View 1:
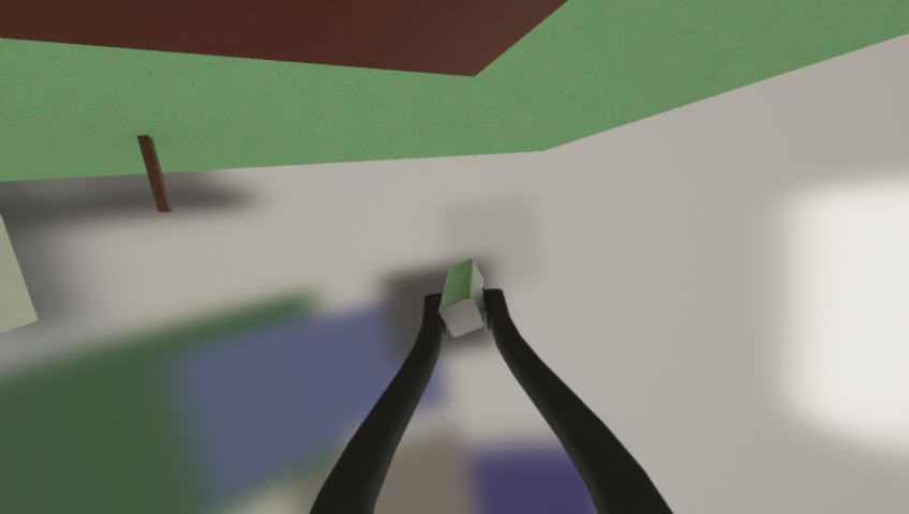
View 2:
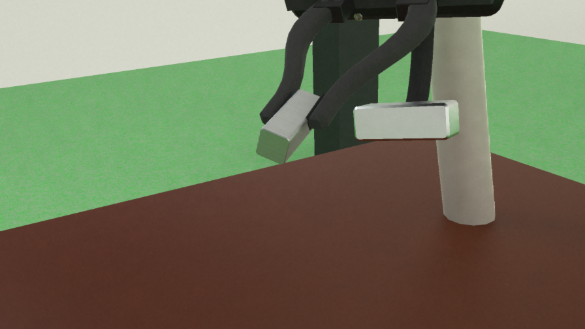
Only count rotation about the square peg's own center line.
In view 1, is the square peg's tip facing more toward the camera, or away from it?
away
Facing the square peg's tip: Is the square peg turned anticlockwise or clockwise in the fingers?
clockwise
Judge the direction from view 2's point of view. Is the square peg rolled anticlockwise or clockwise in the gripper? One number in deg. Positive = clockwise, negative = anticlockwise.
22
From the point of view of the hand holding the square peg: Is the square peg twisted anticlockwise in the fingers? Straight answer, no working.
yes
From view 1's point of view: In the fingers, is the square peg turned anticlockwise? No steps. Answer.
yes
